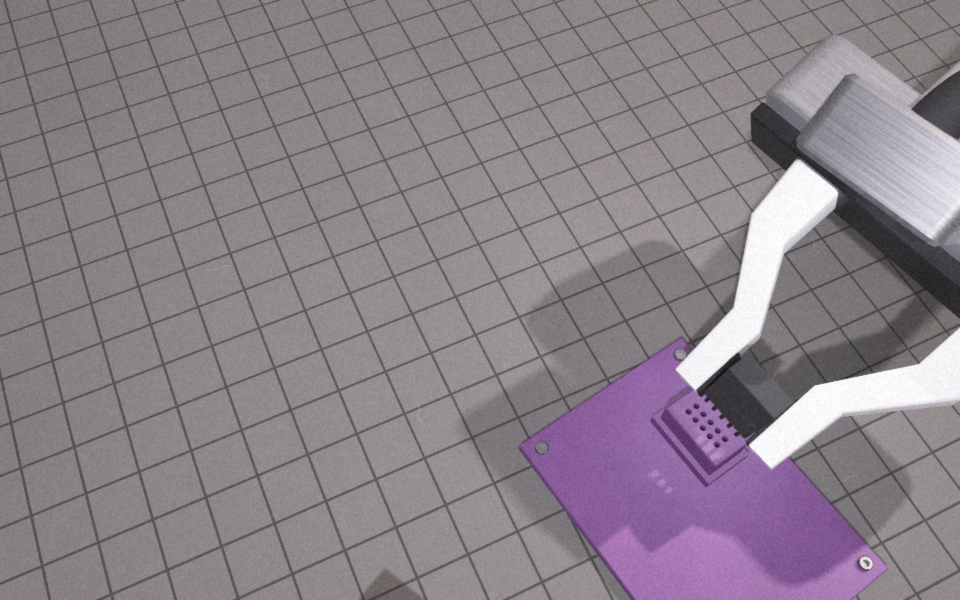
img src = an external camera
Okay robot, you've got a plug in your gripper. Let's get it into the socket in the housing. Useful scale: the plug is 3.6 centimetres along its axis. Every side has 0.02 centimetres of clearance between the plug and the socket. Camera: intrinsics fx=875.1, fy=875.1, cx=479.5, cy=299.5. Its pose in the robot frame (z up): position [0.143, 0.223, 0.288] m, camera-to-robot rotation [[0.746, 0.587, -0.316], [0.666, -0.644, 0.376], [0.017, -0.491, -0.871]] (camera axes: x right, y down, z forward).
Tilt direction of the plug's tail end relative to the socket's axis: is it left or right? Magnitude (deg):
Right, 1°
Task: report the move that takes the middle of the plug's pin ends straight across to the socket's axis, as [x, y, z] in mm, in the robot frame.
[-2.7, -2.2, 0.0]
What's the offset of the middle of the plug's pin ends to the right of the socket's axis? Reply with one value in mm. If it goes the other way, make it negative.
+3
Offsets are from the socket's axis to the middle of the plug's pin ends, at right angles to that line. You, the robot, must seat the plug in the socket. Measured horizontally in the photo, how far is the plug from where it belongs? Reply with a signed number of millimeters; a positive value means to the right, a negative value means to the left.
+3 mm
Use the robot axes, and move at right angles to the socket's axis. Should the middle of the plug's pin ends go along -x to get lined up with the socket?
Yes
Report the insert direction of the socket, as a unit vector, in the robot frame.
[0.00, 0.00, -1.00]
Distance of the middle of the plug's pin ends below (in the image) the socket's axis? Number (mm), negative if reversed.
0
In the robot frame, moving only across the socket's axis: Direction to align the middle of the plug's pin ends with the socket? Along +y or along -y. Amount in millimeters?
-y, 2 mm
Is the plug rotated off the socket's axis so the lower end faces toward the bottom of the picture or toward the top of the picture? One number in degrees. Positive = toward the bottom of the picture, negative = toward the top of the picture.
-9
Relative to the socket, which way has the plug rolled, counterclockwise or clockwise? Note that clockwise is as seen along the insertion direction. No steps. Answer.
Counterclockwise
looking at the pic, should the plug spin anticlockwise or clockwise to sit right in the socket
clockwise
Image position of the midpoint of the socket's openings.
(706, 425)
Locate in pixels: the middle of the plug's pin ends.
(725, 414)
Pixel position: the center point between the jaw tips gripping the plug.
(722, 418)
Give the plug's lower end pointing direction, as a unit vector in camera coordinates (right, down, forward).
[-0.03, 0.35, 0.94]
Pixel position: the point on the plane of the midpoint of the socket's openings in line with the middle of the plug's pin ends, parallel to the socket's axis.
(717, 425)
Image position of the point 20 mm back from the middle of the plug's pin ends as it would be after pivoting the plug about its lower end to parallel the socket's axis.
(742, 388)
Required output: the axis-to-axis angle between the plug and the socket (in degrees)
9°
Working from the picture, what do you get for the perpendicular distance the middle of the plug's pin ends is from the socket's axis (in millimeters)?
3 mm
